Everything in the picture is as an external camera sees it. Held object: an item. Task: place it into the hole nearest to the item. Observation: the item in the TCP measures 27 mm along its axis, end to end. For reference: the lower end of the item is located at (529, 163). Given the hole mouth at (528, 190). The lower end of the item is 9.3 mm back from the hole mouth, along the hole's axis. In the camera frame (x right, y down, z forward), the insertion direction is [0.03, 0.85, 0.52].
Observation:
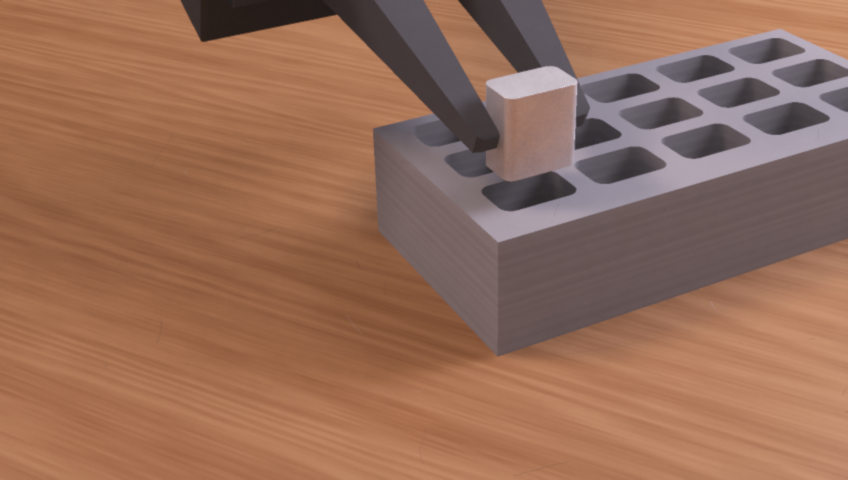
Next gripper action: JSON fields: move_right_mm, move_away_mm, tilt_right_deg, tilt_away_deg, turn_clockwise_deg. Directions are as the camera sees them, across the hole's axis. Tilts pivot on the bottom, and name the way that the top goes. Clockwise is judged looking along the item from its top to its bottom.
{"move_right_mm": -0.1, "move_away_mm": -0.3, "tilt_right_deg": 0, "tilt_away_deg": 0, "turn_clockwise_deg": 0}
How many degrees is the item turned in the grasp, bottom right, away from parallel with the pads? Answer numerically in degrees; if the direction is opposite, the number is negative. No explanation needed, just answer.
0
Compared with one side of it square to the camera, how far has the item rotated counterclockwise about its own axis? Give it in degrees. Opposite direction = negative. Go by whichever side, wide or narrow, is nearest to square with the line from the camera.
32
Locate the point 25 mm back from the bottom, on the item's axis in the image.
(531, 87)
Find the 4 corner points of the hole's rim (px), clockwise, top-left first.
(476, 188), (550, 168), (582, 191), (505, 213)
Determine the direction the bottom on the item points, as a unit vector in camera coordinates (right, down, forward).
[0.03, 0.85, 0.52]
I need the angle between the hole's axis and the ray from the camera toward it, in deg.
61°
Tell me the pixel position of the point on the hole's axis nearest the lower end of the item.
(529, 163)
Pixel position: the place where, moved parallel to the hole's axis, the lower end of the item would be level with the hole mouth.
(529, 189)
